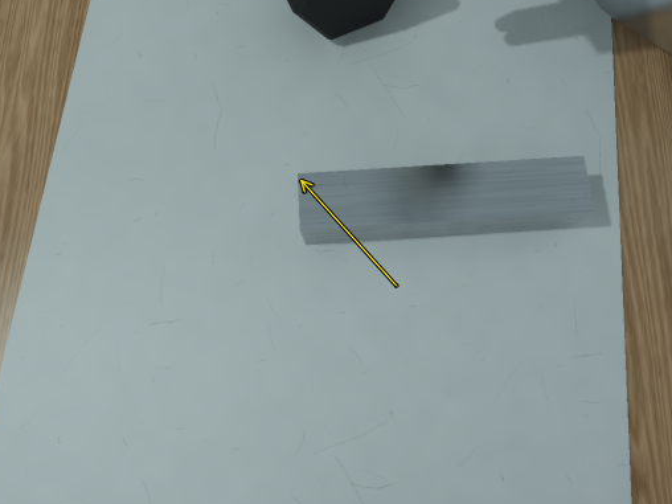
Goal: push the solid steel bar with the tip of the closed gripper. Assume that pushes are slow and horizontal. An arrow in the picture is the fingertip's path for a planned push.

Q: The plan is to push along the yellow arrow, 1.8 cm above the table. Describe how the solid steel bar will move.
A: It slides, and turns clockwise by about 20° (seen from above).
